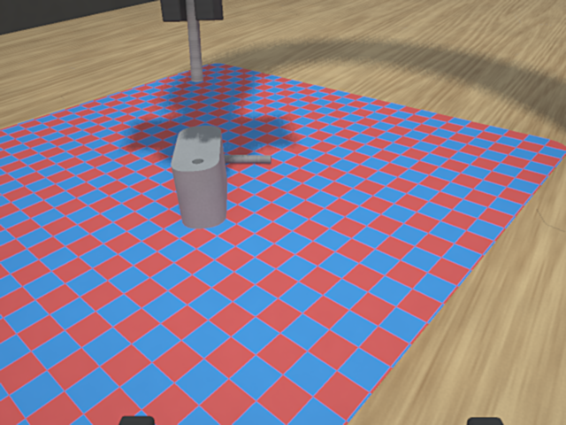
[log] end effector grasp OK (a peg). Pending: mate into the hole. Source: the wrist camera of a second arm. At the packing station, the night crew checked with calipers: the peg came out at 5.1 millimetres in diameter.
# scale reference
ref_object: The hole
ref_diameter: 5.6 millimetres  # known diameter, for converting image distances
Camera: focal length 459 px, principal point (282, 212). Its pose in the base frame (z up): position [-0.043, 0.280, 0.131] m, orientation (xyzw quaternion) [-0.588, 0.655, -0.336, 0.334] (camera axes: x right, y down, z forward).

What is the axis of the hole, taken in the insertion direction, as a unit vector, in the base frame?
[0.00, 0.00, -1.00]

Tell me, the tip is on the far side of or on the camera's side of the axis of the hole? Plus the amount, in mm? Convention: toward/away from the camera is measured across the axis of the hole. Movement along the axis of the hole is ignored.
far side, 5.6 mm

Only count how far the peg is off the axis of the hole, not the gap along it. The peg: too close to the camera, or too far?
Too far

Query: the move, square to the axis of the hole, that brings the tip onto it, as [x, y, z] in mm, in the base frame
[-6.3, 4.6, 0.0]

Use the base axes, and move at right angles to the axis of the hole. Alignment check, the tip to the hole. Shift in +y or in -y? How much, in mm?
+y, 4.6 mm

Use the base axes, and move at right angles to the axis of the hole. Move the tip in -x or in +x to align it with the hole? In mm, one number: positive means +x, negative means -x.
-6.3

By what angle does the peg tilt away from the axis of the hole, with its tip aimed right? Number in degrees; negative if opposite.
-5

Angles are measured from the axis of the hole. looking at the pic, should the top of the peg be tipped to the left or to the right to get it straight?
left

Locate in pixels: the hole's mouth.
(197, 161)

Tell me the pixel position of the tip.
(197, 80)

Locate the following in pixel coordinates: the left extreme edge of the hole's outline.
(191, 162)

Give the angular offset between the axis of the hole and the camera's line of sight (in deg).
64°

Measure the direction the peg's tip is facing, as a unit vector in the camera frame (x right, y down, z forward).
[-0.03, 0.87, 0.50]

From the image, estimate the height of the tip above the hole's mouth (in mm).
36.8 mm

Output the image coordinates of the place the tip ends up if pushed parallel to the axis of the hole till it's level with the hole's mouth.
(208, 154)
